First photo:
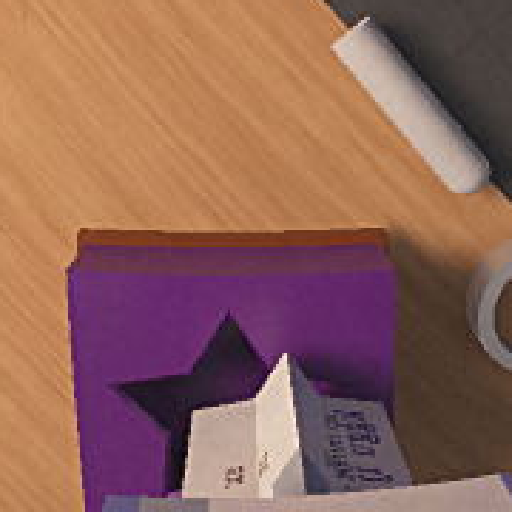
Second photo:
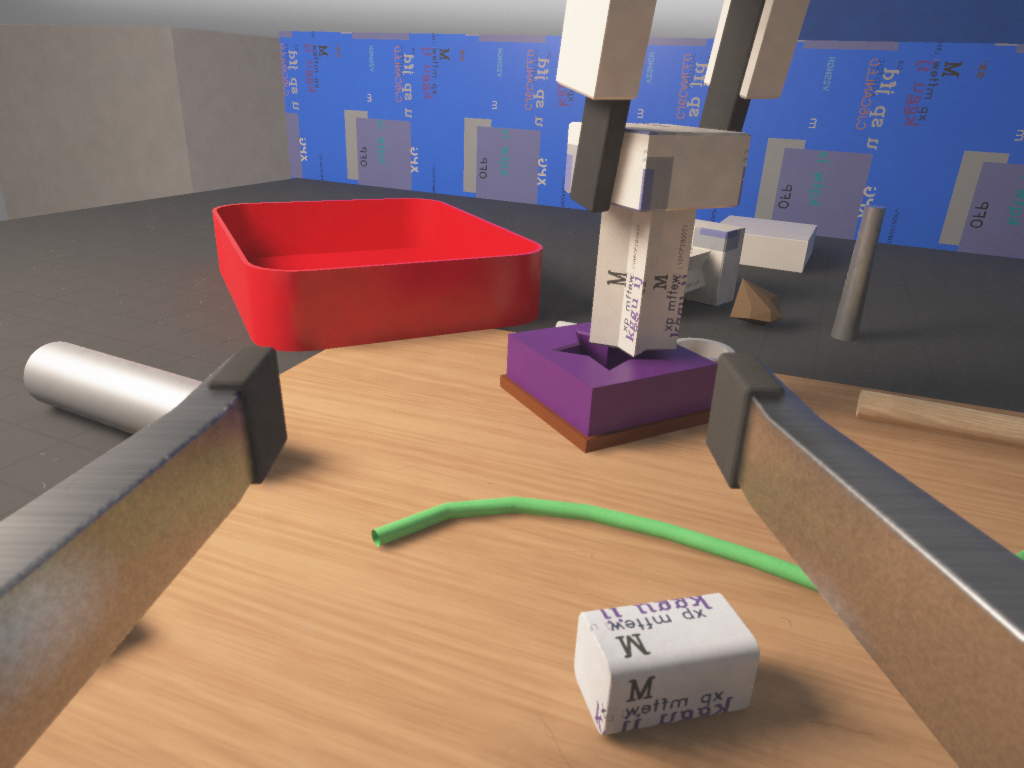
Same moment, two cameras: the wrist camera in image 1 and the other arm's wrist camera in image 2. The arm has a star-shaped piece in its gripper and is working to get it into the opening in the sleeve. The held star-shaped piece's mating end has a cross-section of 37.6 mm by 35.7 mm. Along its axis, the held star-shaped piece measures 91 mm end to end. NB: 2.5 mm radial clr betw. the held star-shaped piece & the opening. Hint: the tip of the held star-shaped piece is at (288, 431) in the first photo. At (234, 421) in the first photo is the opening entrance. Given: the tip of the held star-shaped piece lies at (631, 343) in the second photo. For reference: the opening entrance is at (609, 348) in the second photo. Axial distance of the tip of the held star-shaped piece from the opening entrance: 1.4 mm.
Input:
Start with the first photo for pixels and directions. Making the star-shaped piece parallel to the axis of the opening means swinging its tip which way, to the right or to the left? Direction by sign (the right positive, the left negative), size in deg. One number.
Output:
0
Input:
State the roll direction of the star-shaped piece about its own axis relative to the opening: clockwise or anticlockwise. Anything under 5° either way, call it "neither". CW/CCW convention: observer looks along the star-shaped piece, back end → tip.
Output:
neither
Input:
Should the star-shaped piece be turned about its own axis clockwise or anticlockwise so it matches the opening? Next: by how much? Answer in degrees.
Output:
1° clockwise
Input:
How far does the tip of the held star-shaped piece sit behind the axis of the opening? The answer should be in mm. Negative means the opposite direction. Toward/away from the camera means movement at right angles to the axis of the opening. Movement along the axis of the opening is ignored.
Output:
2
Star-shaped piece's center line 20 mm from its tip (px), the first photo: (294, 479)
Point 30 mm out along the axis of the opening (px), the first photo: (232, 496)
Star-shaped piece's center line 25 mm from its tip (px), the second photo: (638, 288)
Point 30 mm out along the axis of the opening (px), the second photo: (615, 281)
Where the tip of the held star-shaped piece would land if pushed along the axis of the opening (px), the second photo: (631, 346)
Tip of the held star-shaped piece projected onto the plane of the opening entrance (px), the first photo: (288, 428)
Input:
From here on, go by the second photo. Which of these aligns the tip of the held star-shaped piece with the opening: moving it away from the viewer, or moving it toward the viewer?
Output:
Toward
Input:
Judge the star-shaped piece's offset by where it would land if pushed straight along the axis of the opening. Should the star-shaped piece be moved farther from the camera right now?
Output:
No
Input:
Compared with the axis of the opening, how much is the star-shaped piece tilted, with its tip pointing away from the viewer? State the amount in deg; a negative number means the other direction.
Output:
0
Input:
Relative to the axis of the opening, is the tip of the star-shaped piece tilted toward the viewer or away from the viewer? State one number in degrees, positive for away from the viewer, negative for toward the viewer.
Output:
0
